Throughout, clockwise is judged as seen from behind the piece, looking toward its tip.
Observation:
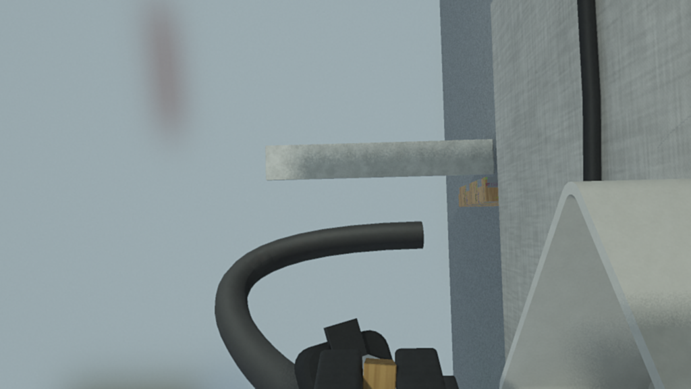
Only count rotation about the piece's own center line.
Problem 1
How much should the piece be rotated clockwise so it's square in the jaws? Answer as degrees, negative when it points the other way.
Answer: -5
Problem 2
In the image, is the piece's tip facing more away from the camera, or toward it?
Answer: Away
